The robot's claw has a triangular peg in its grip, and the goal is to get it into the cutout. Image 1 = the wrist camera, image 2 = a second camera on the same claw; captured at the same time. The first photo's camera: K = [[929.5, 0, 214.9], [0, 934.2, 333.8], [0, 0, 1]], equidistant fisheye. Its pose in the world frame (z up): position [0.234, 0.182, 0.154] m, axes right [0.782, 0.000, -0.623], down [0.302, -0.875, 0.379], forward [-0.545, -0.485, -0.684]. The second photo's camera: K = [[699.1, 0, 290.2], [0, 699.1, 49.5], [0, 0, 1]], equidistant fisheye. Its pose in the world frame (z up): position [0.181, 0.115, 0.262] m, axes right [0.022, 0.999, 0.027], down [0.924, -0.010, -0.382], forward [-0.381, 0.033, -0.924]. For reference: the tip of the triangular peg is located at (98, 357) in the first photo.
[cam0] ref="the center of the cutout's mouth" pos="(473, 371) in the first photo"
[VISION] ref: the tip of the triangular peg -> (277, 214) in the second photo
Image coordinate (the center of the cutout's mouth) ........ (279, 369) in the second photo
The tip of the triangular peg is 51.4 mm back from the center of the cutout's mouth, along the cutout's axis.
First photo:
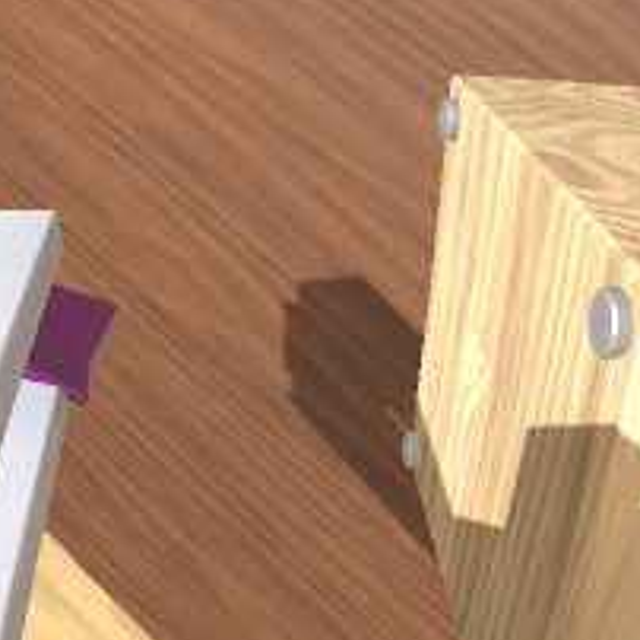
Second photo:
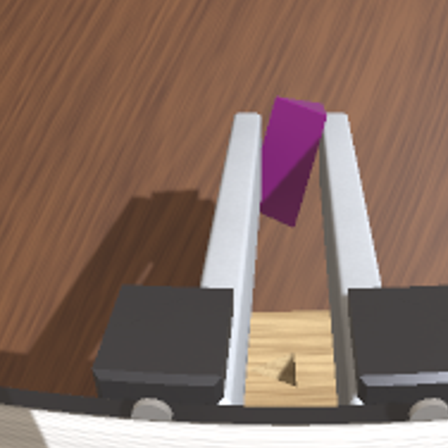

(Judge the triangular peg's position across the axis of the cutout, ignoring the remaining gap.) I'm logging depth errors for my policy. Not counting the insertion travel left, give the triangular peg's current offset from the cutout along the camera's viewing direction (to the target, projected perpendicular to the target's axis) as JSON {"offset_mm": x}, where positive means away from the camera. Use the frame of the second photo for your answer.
{"offset_mm": 4.2}

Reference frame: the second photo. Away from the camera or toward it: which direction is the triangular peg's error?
Away from the camera.

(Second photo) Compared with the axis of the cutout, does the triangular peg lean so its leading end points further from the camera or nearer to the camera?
nearer

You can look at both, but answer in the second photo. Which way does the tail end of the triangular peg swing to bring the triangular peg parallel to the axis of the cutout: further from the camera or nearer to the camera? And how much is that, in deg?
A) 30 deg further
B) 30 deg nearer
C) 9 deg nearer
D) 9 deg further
C

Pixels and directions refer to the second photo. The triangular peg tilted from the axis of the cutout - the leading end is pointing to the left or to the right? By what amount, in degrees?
left, 16 deg

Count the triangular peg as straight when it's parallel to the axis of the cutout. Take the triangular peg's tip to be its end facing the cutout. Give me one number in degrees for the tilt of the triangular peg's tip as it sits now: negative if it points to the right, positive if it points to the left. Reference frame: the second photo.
+16°
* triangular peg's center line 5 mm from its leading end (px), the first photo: (64, 346)
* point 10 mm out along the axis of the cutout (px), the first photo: (402, 372)
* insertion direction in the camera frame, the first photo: [1.00, 0.00, 0.00]
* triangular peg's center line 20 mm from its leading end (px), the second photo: (297, 144)
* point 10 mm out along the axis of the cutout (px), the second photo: (279, 344)
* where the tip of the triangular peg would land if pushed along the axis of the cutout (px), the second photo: (279, 360)
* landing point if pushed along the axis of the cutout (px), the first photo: (466, 357)
